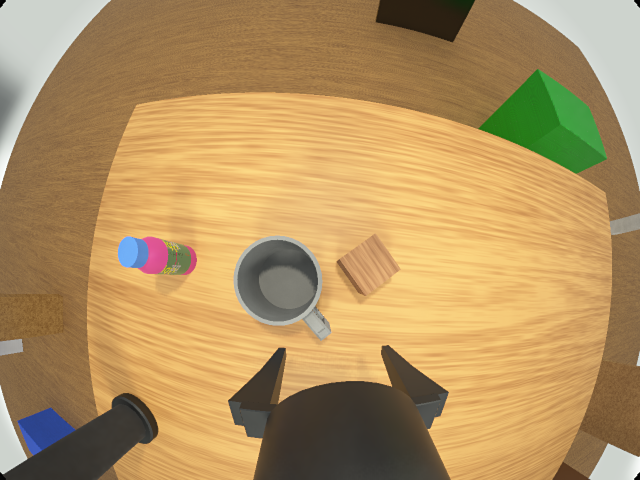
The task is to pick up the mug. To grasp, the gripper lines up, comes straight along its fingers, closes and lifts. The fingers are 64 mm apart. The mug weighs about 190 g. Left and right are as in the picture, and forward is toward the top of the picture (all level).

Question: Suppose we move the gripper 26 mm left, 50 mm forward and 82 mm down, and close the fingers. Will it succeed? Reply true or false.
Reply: true

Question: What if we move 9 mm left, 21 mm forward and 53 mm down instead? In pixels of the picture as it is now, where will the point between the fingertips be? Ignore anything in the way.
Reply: (320, 310)

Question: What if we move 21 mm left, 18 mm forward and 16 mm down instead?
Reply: (303, 322)
